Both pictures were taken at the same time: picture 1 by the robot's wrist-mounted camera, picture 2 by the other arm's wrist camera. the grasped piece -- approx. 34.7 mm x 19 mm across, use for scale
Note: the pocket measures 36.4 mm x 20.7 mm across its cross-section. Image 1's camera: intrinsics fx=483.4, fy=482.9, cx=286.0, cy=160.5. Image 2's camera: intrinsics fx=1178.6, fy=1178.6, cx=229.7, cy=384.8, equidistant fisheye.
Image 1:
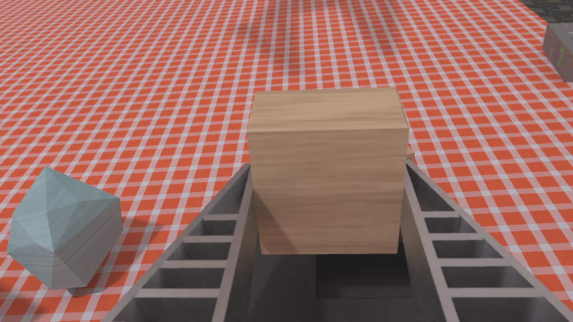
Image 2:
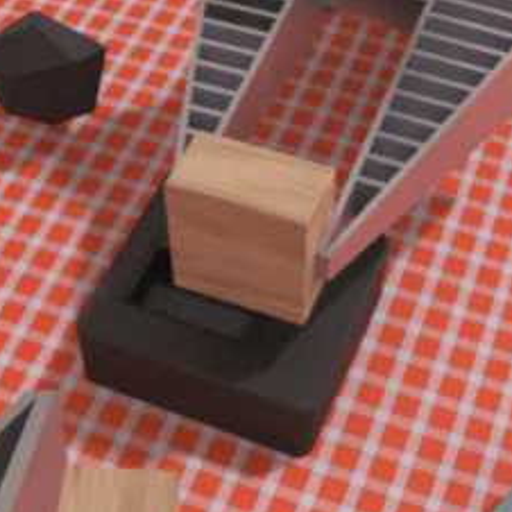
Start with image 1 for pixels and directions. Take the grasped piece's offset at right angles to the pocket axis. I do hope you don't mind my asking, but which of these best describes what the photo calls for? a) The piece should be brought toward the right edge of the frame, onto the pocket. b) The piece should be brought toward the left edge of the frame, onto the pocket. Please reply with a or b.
a
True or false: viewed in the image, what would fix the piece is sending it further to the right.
True
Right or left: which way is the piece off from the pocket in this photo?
It's off to the left.
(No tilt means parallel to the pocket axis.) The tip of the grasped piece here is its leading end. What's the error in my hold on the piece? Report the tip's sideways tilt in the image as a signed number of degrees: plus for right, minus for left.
-2°
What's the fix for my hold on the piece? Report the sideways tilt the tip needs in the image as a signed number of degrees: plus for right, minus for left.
2°
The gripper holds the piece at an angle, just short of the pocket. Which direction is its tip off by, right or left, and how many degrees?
Left, 2 degrees
